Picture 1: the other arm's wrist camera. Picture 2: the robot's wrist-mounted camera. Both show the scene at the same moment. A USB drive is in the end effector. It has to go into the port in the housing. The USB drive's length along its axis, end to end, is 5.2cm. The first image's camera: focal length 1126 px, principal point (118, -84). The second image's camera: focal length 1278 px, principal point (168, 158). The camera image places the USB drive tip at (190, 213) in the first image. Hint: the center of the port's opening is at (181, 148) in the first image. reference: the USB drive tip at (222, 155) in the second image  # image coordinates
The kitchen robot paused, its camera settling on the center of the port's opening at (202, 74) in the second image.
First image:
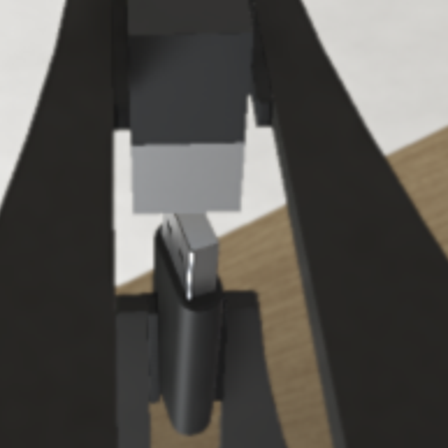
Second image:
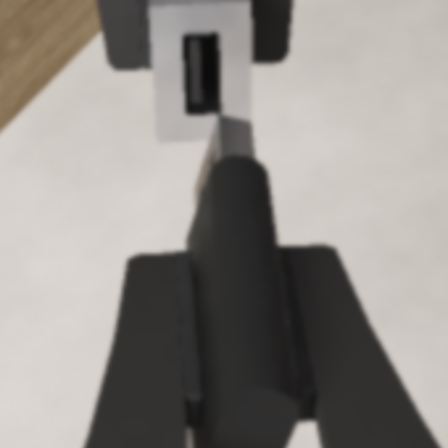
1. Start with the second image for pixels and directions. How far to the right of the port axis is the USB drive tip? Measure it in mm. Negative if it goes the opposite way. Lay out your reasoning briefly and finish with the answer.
Leading end at (222, 155), port at (202, 74)
Gap along the axis ≈ 17.6 mm
Pushed straight in, it lands at (215, 92)
Its miss has a component of 10.9 px to the right
Scale that way ≈ 7.21 px/mm
Offset = 10.9 / 7.21 = 1.5 mm
Answer: 1.5

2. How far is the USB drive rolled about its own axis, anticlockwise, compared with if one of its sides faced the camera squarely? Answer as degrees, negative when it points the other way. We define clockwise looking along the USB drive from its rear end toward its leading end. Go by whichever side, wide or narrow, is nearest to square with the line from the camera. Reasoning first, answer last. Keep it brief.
Across its leading end, its midline runs from (205, 152) to (239, 159)
Square to the camera, that would run from (204, 157) to (239, 154)
So it's rolled about 20° clockwise
Answer: -20

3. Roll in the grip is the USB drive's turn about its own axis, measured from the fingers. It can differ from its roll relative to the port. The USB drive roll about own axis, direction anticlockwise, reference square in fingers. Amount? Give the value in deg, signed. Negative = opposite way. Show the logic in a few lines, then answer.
Across its leading end, its midline runs from (205, 152) to (239, 159)
Square in the fingers, that would run from (204, 156) to (239, 155)
So it's rolled about 17° clockwise
Answer: -17

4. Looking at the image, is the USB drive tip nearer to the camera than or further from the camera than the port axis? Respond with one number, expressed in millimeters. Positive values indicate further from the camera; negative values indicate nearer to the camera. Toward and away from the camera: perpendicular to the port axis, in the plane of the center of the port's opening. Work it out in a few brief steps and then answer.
The second image: leading end at (222, 155), port at (202, 74)
The first image: leading end at (190, 213), port at (181, 148)
Let g be the gap along the axis, d the offset away from the second image's camera, and s the offset to the right in the second image
s ≈ 1.5 mm
In the second image it looks 10.5 mm out along the axis: 0.45 g + 0.89 d - 0.01 s = 10.5
In the first image it looks 9.3 mm out along the axis: 0.65 g - 0.76 d = 9.3
Solving: g = 17.7 mm, d = 2.9 mm
Answer: 2.9

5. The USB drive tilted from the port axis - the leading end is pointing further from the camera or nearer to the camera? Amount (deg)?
Nearer, 2°

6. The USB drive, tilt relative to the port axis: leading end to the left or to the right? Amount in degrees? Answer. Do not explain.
Right, 1°

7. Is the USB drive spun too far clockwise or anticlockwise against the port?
clockwise

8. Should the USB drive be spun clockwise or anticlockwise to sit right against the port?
anticlockwise
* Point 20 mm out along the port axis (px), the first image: (180, 240)
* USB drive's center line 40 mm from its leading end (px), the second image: (239, 367)
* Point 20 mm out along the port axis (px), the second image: (209, 147)
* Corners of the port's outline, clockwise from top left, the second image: (181, 33), (220, 31), (222, 114), (184, 116)
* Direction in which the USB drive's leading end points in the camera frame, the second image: [-0.01, -0.54, 0.84]
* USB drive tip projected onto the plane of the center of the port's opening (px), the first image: (193, 132)
